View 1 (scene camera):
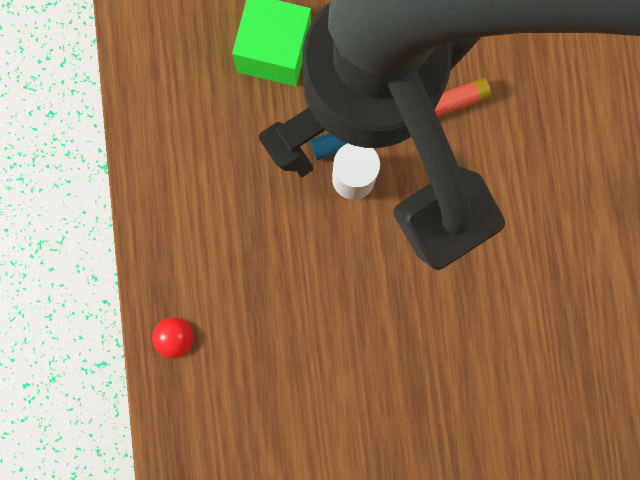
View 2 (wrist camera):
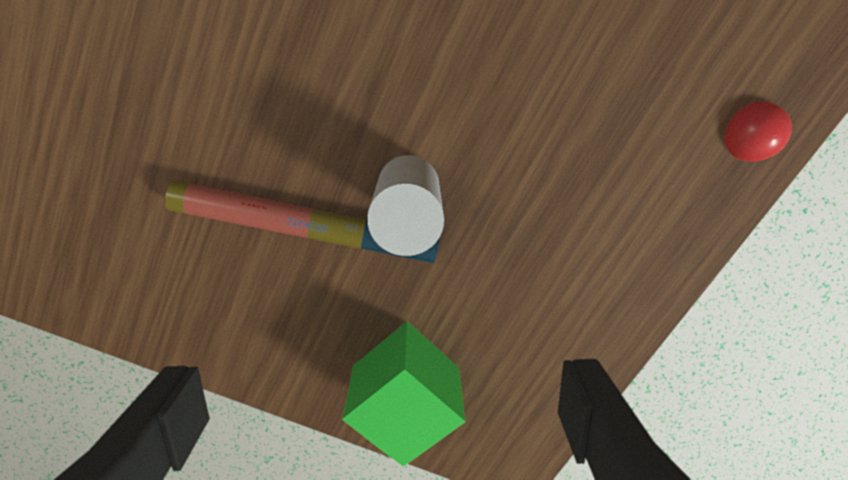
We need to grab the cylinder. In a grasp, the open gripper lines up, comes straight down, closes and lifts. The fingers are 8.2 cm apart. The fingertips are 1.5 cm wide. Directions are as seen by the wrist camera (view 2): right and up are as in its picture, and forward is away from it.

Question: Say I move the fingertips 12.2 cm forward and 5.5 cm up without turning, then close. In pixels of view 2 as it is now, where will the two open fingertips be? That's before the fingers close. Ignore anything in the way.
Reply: (319, 200) and (488, 197)

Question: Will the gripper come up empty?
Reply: No

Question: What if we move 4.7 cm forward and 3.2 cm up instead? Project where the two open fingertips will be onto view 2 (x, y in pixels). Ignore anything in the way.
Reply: (270, 250) and (519, 246)

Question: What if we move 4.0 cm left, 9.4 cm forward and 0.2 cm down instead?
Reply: (210, 328) and (403, 325)

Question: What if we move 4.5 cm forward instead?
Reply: (267, 348) and (520, 344)

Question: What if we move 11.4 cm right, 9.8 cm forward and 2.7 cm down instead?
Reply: (569, 383) and (758, 380)

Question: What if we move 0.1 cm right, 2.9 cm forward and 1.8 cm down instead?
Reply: (255, 422) and (536, 417)
